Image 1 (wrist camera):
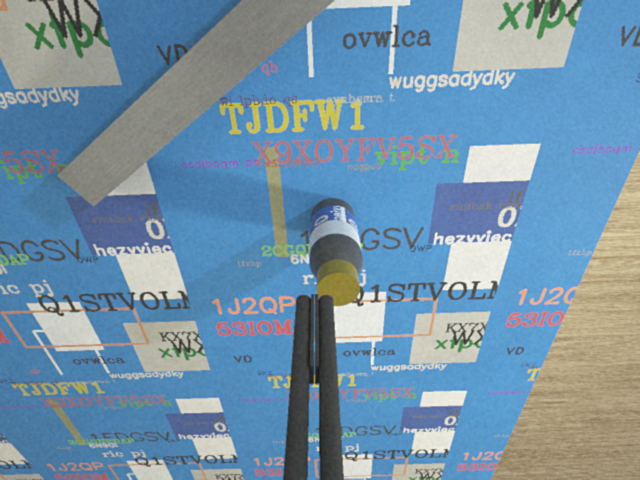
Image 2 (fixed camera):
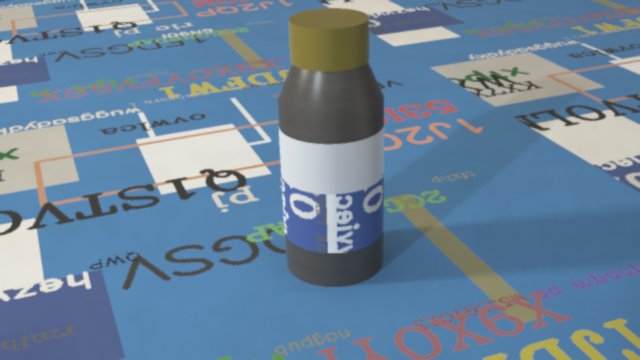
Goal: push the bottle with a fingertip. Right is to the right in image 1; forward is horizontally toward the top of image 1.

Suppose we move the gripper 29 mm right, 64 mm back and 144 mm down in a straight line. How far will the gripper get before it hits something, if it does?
About 99 mm
